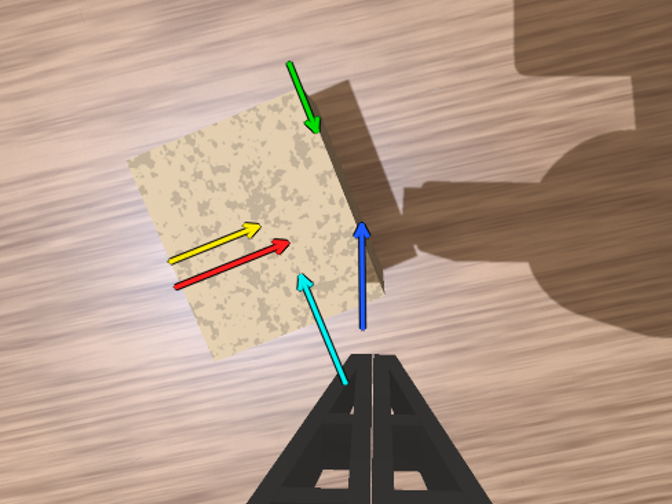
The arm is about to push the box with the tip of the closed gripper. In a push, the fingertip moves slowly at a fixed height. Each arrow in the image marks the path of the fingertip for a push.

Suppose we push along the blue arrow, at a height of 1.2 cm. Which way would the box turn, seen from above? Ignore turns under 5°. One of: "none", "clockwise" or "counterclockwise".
counterclockwise
